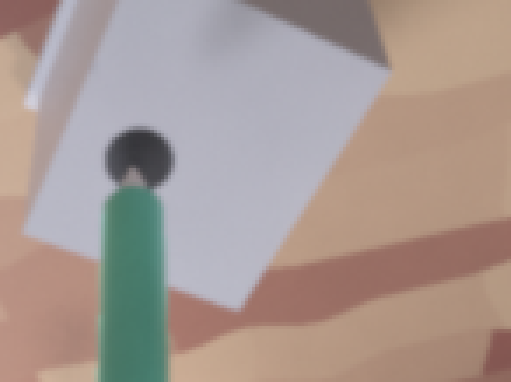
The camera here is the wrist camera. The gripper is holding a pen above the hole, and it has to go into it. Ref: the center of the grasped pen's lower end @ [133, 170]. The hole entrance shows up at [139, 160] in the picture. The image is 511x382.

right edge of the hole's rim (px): [174, 160]
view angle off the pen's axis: 31°
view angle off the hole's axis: 30°
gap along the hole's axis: 13.6 mm
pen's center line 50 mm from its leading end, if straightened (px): [132, 347]
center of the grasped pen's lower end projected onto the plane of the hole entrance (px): [133, 132]
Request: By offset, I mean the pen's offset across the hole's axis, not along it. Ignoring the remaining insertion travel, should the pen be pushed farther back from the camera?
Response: Yes.
